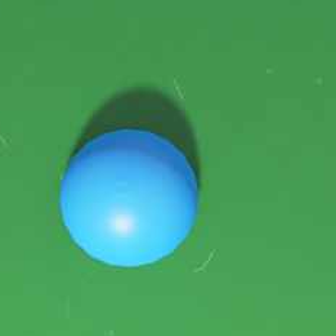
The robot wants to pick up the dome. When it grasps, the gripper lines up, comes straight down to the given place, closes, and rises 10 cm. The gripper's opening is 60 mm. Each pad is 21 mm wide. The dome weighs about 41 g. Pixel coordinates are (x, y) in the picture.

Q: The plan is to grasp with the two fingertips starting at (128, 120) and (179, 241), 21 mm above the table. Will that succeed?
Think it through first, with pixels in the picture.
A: Way in: clear.
The fingers overlap it by 11 mm from their tips.
They meet a corner or a slope.
That's too steep for friction to hold.
Answer: No.
